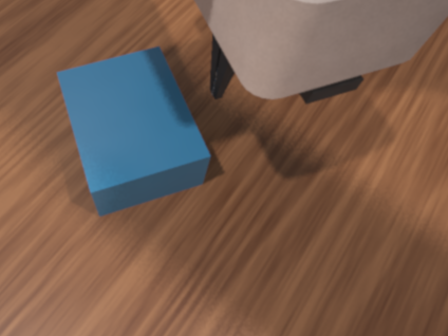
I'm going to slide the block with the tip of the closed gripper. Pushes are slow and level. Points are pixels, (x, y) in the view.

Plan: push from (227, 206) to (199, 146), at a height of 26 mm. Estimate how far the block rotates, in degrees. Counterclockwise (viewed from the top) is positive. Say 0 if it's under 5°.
10
